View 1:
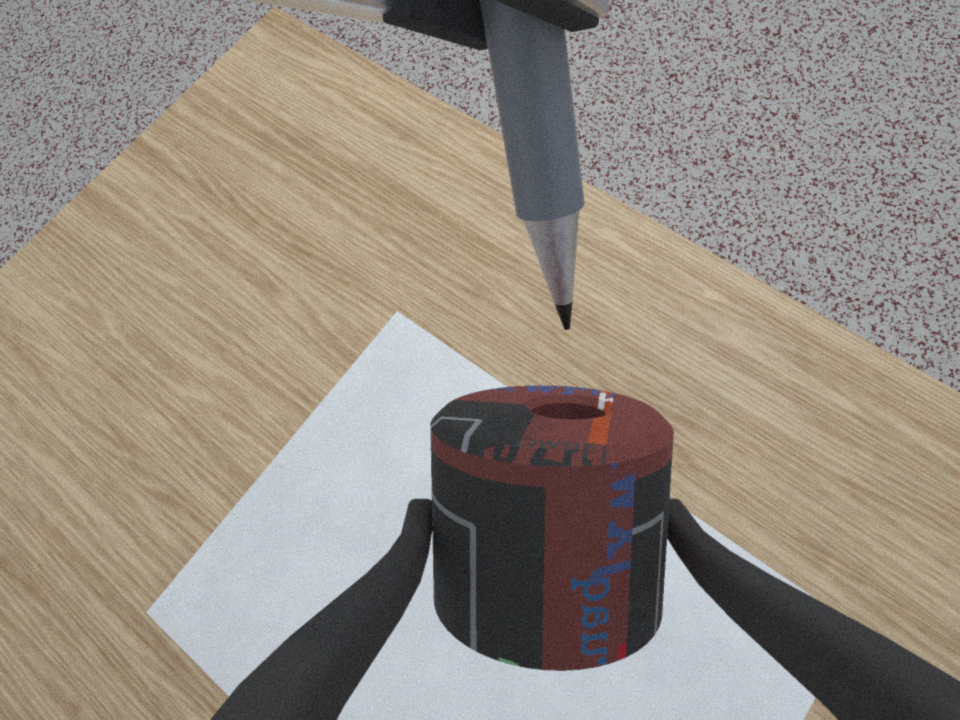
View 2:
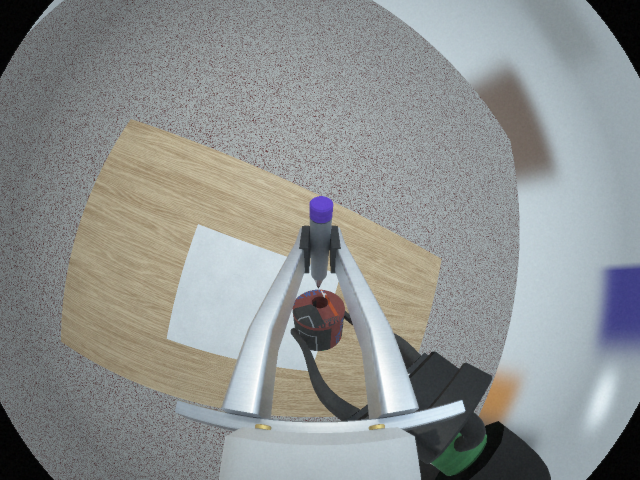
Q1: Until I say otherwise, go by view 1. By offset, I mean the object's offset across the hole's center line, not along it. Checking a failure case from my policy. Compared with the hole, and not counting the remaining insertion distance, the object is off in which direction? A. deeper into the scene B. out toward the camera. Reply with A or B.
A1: A
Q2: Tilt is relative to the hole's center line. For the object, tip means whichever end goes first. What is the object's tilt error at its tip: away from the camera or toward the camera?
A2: The tip is off by 19° away from the camera.
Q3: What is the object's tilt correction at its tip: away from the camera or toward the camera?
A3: The tip needs 19° toward the camera.
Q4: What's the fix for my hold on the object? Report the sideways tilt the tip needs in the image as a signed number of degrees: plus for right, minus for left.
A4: -8°
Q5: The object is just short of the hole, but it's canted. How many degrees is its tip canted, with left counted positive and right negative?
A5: -8°
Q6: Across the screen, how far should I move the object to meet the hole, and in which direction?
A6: 1 mm to the right
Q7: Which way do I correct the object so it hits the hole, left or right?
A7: right
